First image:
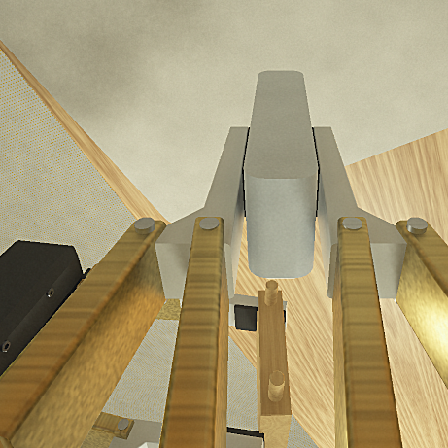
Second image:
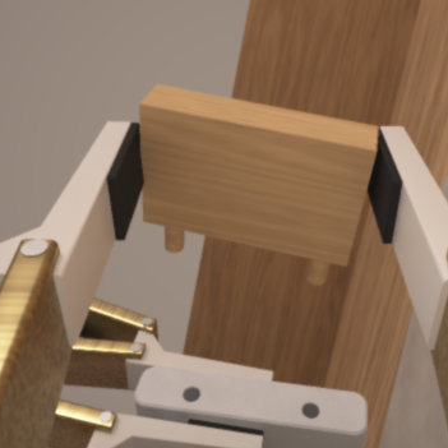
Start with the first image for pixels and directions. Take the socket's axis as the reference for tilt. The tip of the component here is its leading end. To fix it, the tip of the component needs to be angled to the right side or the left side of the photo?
It needs to be angled to the left side.
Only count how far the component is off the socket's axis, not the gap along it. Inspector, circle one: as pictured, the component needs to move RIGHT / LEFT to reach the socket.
Right
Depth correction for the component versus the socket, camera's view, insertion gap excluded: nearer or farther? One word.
farther
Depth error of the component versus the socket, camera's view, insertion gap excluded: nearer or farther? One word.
nearer
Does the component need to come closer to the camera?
No.
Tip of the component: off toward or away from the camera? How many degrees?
Toward, 5°
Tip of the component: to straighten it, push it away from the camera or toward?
Away
